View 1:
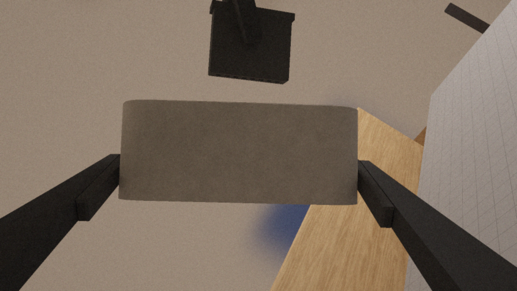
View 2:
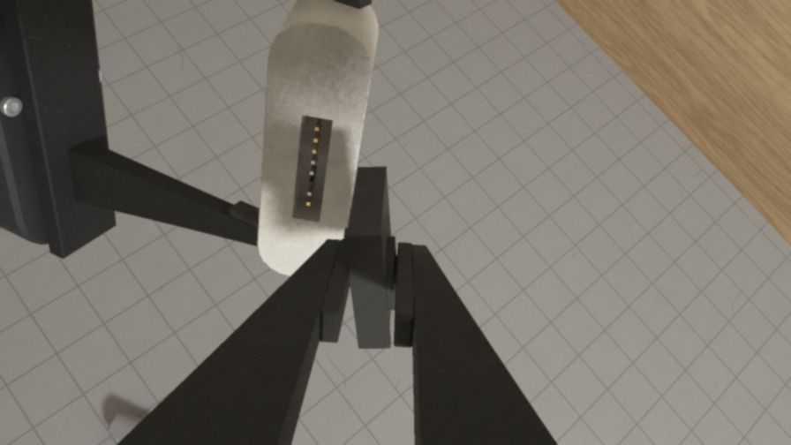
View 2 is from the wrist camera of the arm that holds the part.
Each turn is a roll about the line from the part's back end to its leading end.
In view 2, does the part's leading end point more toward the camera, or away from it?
away

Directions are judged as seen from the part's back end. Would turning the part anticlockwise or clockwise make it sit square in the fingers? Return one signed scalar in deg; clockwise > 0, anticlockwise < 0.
+6
